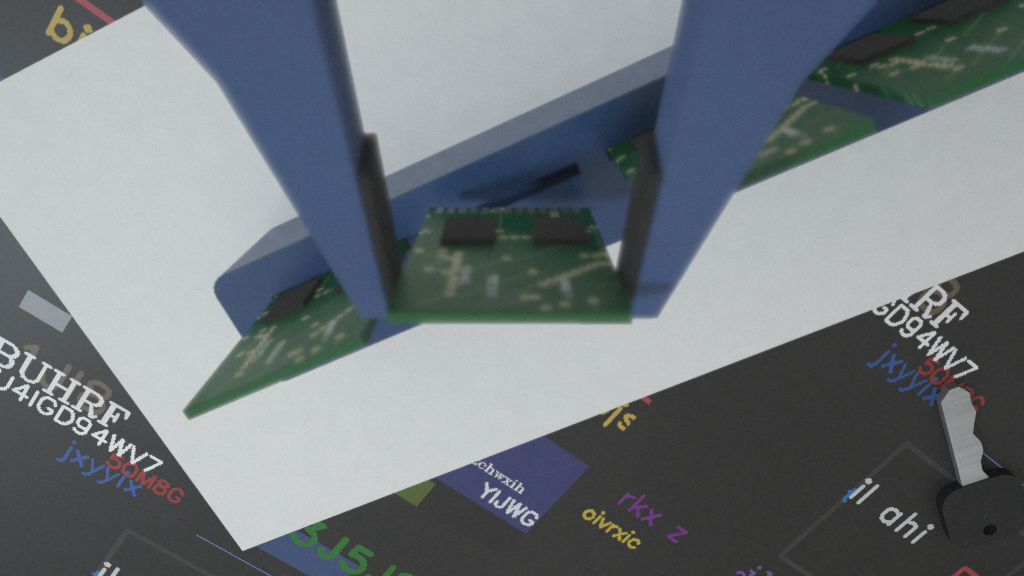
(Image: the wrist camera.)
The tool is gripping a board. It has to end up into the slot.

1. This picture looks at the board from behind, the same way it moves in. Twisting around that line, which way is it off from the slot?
Clockwise.
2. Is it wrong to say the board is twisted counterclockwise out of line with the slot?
Yes
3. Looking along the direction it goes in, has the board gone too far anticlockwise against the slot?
No
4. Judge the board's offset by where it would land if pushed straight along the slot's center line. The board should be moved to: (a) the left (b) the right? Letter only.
a
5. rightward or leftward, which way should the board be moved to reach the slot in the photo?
leftward
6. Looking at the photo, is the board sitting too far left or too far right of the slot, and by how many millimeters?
Too far right, 0.7 mm
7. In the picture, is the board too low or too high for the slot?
It's too low in the picture.
